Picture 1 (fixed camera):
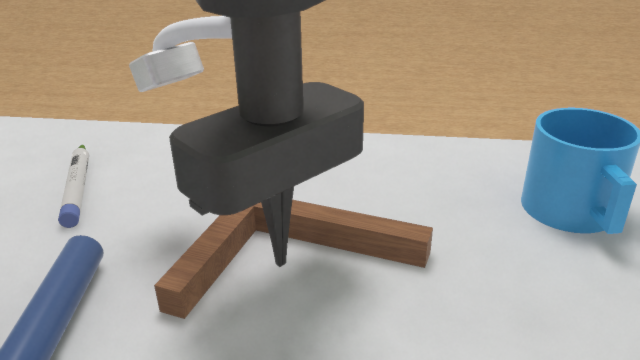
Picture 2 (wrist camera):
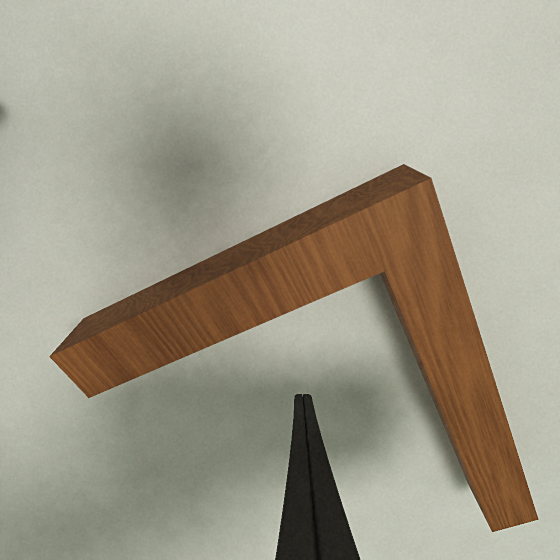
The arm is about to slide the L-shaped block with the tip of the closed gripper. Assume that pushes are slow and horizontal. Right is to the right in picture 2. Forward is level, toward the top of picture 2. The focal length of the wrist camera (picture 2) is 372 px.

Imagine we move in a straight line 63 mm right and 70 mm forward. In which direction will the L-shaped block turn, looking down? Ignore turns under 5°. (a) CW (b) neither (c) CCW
b

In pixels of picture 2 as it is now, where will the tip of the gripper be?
[505, 230]

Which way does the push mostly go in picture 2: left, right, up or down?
right

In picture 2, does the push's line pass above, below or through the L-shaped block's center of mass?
Through it
